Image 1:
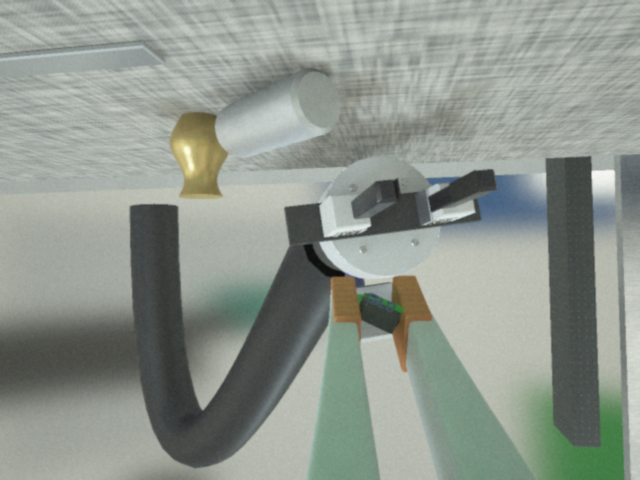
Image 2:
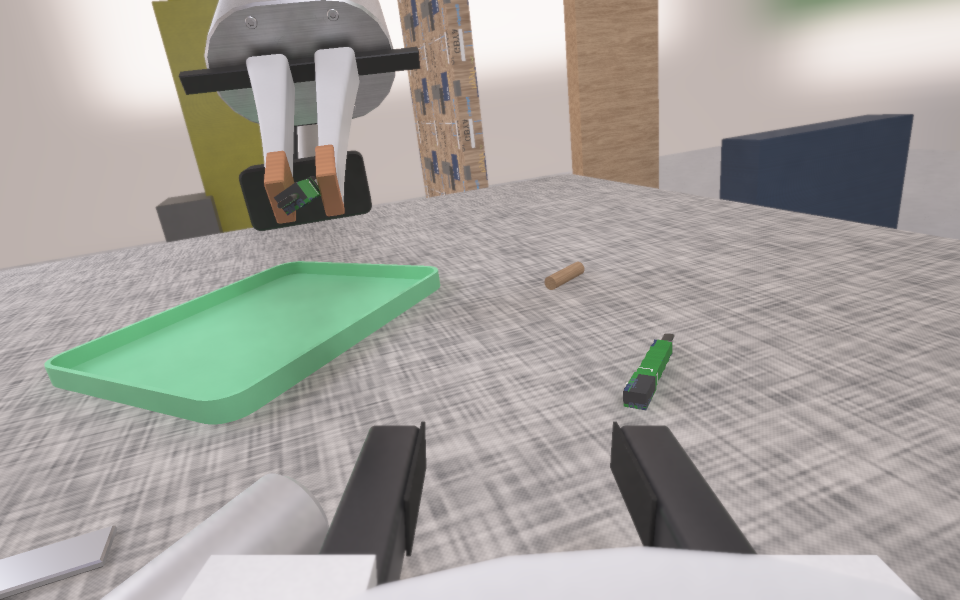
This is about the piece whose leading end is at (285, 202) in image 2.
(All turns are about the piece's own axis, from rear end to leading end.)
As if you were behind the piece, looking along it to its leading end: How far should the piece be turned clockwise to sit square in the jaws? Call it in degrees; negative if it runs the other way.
-26.0
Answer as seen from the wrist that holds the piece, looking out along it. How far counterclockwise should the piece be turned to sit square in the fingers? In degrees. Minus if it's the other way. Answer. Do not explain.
26.0
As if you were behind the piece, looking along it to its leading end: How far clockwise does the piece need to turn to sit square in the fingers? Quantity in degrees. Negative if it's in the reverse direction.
-26.0
